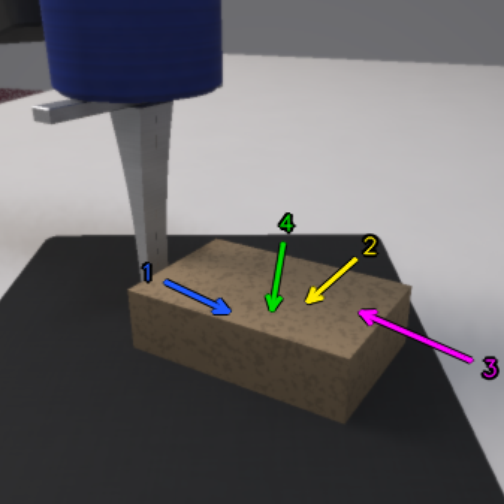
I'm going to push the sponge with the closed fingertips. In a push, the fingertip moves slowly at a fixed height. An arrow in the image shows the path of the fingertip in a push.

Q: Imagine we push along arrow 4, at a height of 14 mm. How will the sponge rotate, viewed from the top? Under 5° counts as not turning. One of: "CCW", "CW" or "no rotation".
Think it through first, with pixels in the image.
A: The push goes from (283, 243) to (272, 309).
In the image, it goes mostly down.
The center of mass is at (270, 317).
The push's line passes through the center of mass.
Pushing down, through the center of mass, slides it with almost no turn.
Answer: no rotation
